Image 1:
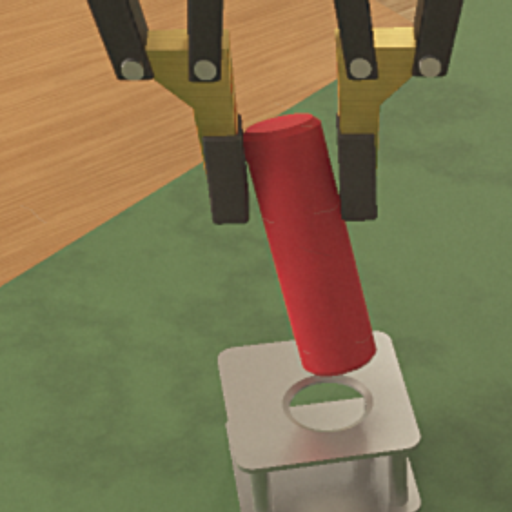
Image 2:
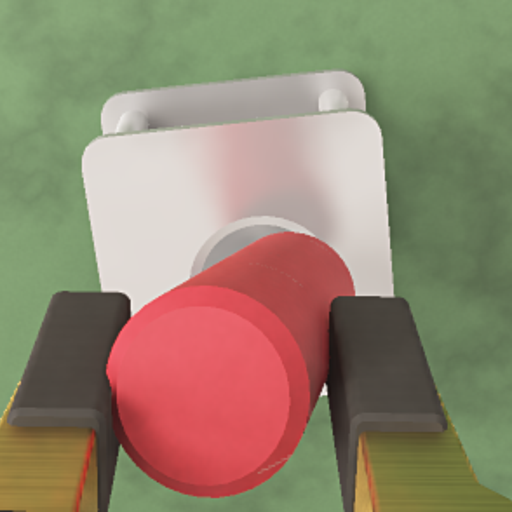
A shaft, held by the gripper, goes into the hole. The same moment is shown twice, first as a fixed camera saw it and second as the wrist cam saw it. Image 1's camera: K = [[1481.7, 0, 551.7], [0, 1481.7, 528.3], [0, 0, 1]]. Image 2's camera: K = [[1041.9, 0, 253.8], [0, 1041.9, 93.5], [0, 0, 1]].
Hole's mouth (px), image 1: (327, 402)
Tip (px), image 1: (341, 363)
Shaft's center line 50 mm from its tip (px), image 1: (290, 165)
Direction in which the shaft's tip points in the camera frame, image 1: [0.17, 0.87, 0.46]
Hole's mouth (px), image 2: (262, 283)
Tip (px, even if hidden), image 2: (291, 296)
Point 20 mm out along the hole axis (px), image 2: (265, 350)
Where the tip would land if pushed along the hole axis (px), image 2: (288, 266)
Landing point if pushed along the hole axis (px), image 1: (343, 393)

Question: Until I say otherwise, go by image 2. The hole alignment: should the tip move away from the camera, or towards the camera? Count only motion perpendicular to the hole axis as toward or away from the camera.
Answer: Away

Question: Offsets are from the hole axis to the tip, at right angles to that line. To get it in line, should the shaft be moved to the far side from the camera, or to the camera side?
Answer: To the far side from the camera, 2.7 mm.

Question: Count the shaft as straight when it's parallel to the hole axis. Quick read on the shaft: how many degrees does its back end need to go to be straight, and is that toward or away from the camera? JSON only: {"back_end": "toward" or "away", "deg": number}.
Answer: {"back_end": "away", "deg": 20}

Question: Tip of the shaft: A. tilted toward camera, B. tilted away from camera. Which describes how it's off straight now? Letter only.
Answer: B

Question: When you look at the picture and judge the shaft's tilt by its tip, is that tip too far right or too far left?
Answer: The tip is too far right.
